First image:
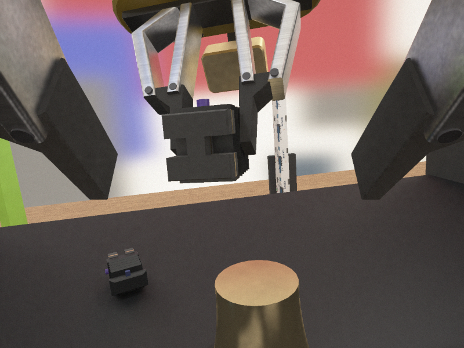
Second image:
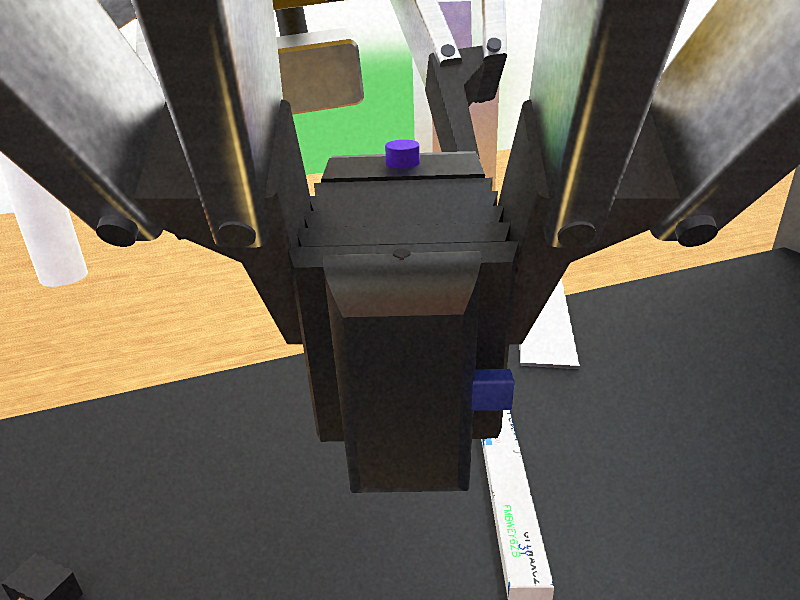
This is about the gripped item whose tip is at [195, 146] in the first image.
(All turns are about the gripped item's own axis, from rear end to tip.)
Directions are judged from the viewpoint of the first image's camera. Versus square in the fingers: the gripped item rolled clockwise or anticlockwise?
Clockwise
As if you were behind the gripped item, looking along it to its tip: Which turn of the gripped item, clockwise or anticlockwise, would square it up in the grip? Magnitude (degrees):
2° clockwise
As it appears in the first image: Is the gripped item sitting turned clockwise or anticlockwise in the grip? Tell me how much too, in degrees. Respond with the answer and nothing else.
2° clockwise
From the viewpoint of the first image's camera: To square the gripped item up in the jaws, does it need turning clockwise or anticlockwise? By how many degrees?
2° anticlockwise
